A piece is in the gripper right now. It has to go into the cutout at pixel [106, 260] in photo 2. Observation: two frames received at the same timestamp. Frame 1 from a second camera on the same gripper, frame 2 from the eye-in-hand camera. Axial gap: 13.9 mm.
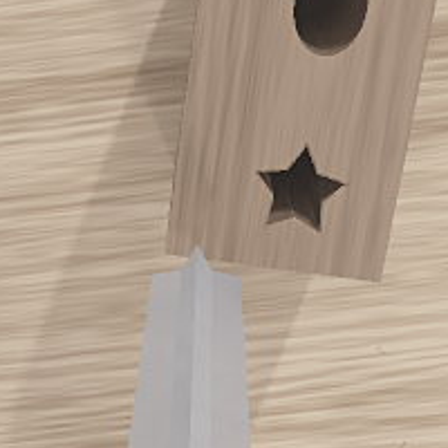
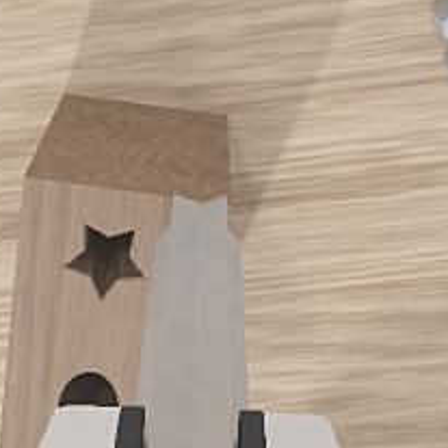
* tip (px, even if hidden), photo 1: (195, 288)
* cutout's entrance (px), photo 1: (299, 193)
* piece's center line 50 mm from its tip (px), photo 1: (190, 430)
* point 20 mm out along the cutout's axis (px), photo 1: (307, 228)
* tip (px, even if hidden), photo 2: (198, 227)
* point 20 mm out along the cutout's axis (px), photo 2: (95, 307)
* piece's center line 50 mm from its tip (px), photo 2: (193, 370)
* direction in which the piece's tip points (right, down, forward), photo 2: [0.06, -0.41, 0.91]
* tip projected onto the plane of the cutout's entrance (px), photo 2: (200, 198)
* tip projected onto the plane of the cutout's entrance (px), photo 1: (196, 260)

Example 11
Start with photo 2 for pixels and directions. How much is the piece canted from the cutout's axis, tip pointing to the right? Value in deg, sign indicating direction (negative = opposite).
0

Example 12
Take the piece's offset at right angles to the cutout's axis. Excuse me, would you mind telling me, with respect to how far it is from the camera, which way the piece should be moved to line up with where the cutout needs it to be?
Farther from the camera

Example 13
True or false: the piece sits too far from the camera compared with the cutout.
False
